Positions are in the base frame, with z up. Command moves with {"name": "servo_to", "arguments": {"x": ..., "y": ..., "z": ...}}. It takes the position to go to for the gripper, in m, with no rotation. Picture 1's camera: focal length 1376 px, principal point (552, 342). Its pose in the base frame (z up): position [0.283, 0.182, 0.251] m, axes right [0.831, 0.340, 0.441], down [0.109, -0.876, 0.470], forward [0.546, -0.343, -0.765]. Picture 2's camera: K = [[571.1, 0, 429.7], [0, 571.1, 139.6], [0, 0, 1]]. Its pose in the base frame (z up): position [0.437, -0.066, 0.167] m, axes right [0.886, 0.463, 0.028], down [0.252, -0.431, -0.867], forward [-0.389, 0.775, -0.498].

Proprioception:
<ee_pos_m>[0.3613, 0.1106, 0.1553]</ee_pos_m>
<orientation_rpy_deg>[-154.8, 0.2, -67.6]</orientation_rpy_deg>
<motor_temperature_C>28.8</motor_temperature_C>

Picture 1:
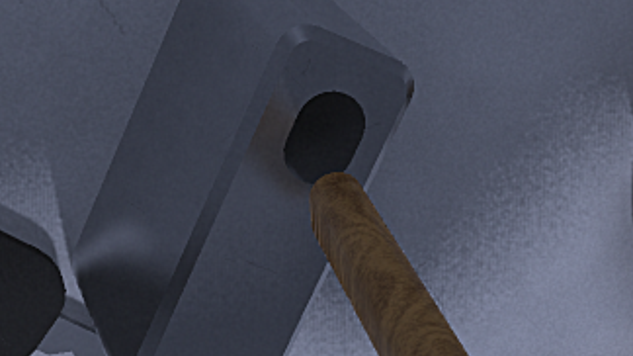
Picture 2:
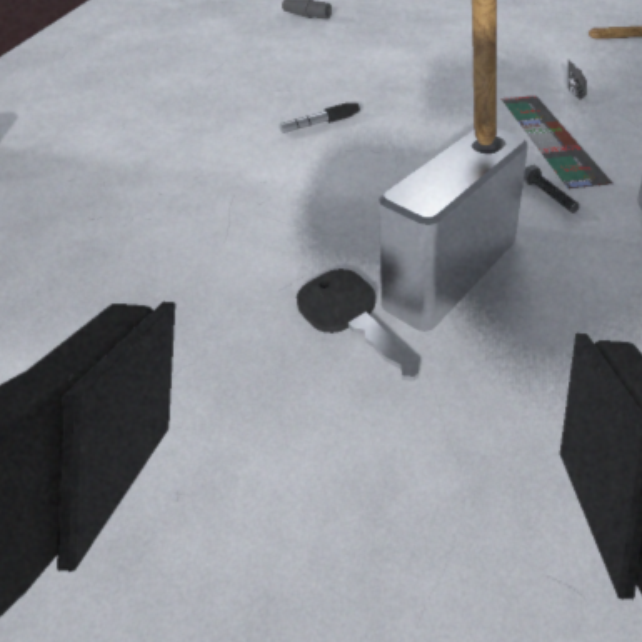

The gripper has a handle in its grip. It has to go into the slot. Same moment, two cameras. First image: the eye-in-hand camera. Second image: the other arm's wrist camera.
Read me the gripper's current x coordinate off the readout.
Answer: 0.3613
